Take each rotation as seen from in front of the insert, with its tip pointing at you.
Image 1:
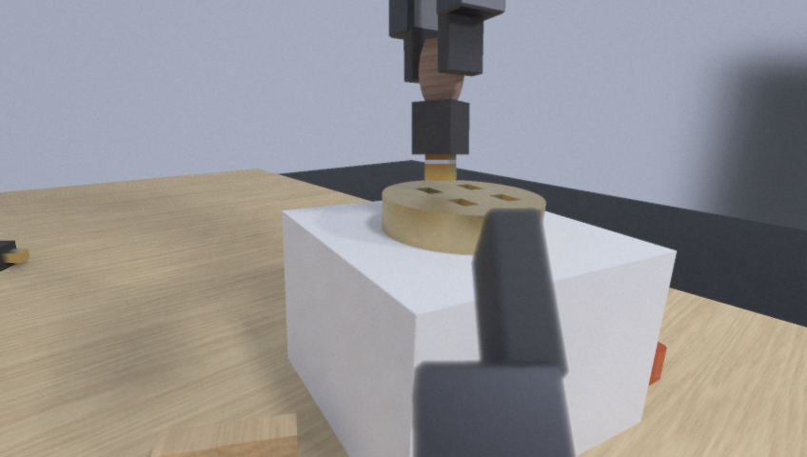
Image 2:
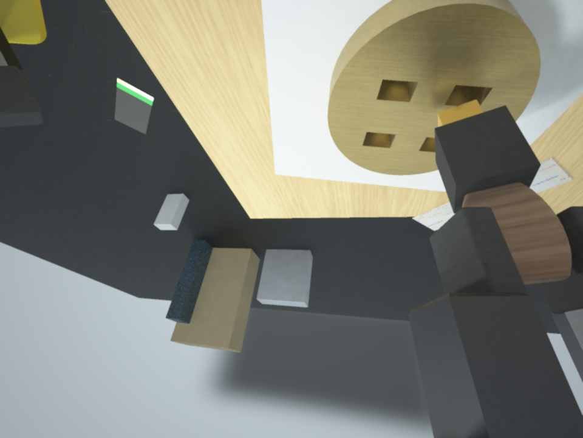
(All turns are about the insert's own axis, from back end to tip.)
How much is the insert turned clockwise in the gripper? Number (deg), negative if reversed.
27

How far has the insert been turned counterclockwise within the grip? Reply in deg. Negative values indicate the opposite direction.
-27
